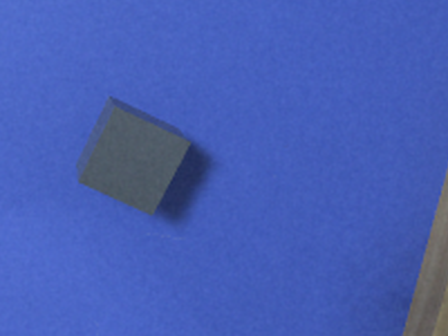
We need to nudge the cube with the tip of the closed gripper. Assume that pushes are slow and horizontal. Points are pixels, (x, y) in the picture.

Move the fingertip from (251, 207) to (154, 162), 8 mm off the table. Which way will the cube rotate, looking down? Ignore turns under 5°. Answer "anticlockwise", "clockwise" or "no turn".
no turn
